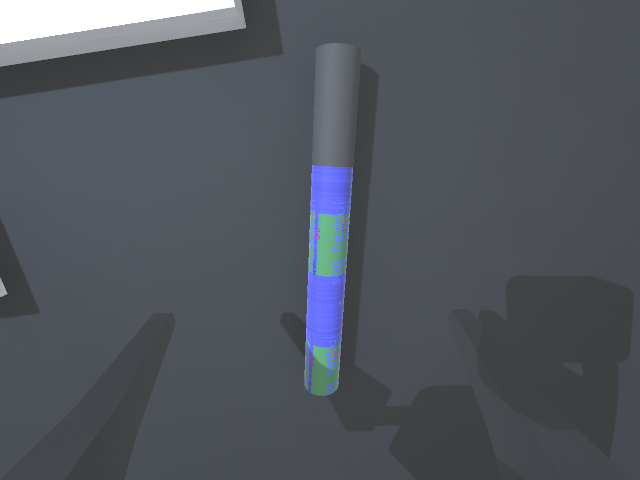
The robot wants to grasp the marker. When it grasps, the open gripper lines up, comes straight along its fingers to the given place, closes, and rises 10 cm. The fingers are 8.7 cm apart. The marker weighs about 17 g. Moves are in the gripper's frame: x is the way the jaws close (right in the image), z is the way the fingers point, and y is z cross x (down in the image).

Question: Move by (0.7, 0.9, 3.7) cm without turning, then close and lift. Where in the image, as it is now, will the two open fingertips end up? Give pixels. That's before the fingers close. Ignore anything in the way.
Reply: (225, 263) and (429, 261)

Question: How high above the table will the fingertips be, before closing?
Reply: 0.7 cm

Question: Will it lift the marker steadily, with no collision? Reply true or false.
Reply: true

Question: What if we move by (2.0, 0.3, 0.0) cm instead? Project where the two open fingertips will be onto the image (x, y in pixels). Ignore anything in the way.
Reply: (238, 321) and (507, 317)
